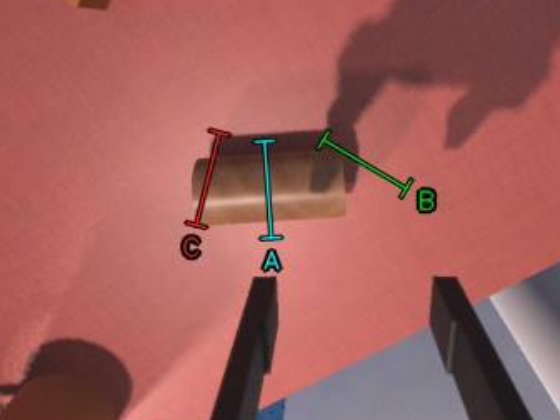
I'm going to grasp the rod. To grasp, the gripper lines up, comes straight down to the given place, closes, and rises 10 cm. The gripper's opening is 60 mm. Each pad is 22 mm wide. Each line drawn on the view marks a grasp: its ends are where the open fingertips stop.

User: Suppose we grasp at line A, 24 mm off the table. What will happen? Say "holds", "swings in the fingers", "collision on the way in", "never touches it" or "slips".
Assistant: holds
